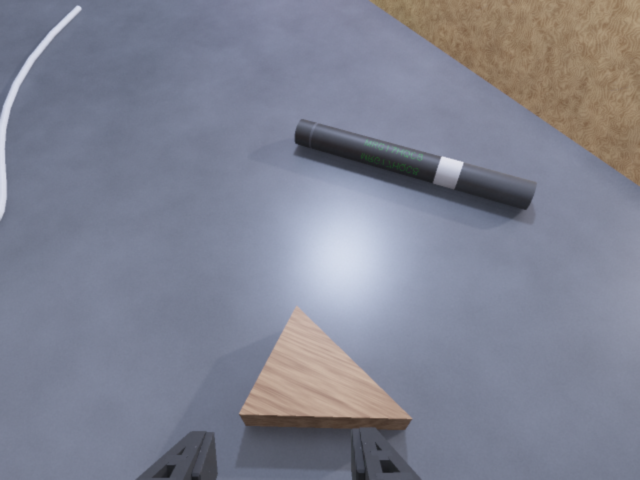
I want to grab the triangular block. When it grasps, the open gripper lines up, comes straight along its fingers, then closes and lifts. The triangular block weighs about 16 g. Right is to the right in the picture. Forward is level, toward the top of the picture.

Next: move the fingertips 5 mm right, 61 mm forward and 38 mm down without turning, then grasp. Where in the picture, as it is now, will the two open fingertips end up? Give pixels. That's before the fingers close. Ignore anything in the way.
(265, 312) and (352, 310)

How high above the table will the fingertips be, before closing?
21 mm

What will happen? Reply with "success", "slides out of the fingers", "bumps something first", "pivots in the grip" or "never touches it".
slides out of the fingers

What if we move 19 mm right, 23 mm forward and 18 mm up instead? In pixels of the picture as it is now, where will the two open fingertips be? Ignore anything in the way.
(286, 347) and (422, 344)

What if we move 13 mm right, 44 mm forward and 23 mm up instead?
(266, 273) and (393, 271)

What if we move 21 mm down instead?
(229, 465) and (347, 462)
